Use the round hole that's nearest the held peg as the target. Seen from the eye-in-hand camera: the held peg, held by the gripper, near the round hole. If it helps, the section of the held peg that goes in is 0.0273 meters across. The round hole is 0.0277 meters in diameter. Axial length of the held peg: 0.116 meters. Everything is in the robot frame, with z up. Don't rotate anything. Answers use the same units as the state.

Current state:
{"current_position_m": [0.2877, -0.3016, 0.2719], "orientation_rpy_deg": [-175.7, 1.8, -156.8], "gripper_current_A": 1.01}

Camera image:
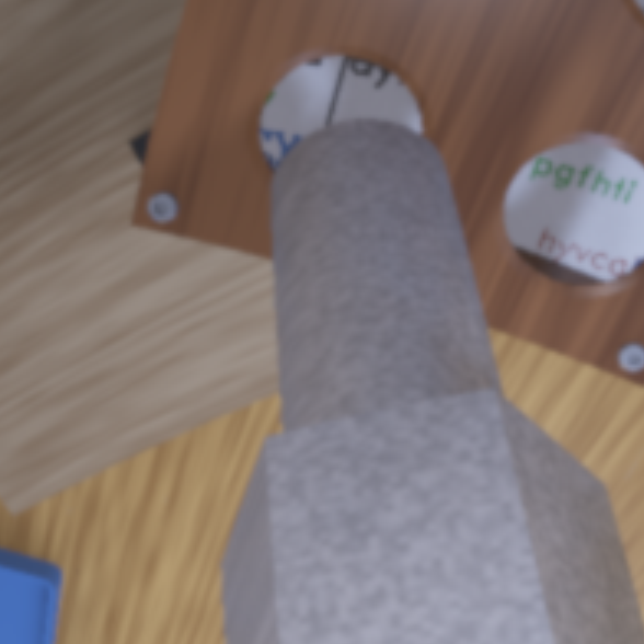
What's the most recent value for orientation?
[-175.7, 1.8, -156.8]
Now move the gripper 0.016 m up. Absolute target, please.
[0.2877, -0.3016, 0.2879]
